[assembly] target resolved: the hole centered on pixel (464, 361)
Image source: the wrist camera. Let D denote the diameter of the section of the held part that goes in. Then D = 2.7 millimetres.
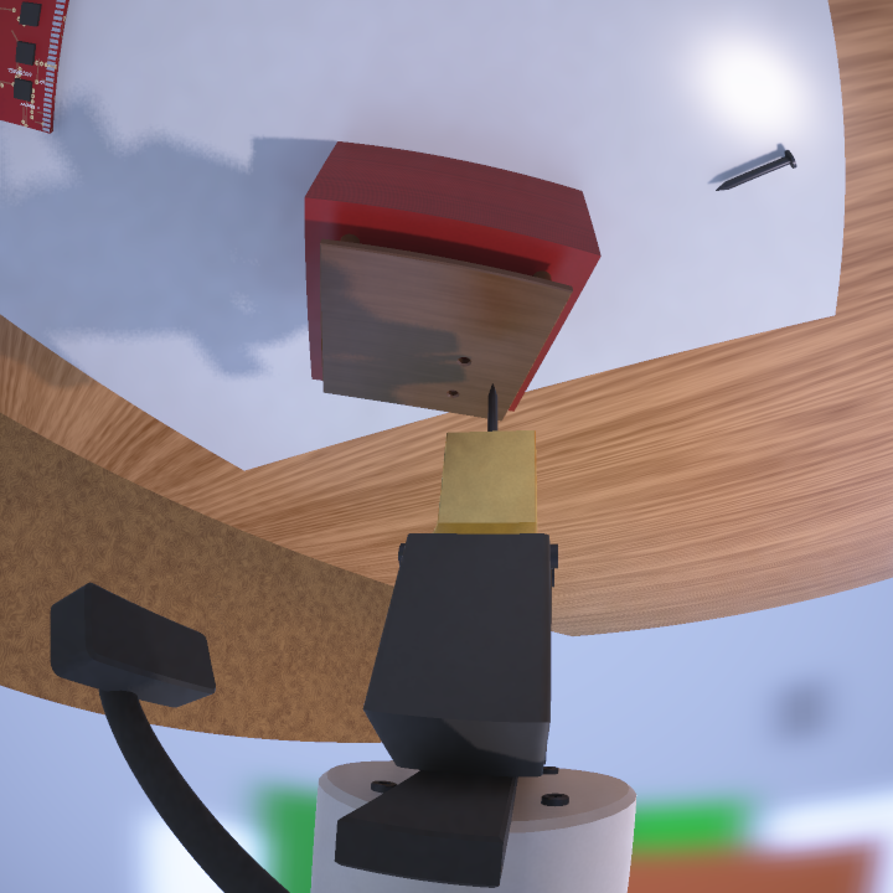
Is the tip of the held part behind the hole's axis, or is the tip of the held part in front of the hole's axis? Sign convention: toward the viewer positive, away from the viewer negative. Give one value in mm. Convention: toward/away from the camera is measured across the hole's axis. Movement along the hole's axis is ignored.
+1.1
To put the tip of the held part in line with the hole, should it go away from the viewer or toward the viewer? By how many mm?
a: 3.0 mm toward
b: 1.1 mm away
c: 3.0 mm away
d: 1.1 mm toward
b
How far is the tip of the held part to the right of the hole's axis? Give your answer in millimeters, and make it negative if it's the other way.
+8.1
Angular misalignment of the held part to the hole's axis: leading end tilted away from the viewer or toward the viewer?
toward
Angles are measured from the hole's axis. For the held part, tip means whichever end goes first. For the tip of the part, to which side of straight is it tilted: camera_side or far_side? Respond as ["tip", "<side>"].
["tip", "camera_side"]
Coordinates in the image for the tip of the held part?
x=492, y=383
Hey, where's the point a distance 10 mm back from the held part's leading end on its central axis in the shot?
x=492, y=417
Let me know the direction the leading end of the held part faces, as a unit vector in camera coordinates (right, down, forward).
[0.04, -0.93, 0.37]
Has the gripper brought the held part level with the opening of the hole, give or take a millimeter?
no
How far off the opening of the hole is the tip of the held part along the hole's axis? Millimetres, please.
8.4 mm
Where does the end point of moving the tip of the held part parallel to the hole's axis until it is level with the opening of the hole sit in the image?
x=493, y=360
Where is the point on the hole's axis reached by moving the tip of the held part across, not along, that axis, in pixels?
x=463, y=385
